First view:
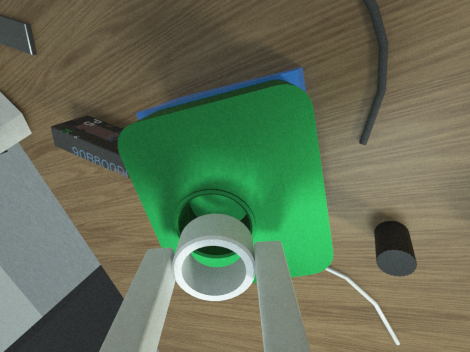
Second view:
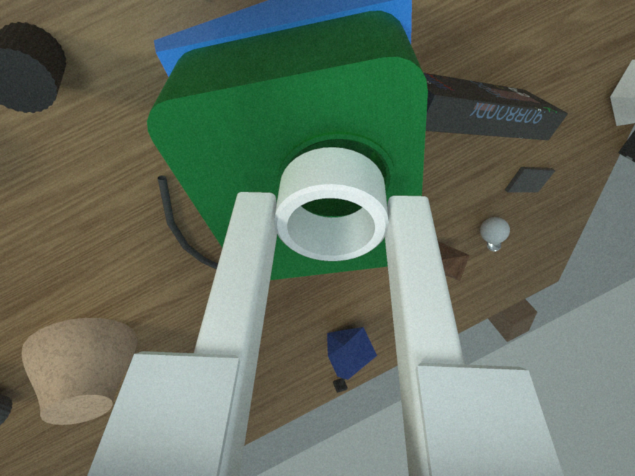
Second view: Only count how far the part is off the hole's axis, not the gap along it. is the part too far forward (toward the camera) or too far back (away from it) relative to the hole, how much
too far forward, 4.4 mm
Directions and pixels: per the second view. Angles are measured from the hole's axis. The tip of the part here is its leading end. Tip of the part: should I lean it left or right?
Left.
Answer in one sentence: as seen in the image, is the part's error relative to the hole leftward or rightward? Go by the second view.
Its error is leftward.
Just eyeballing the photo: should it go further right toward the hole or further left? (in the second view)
It should go further right.
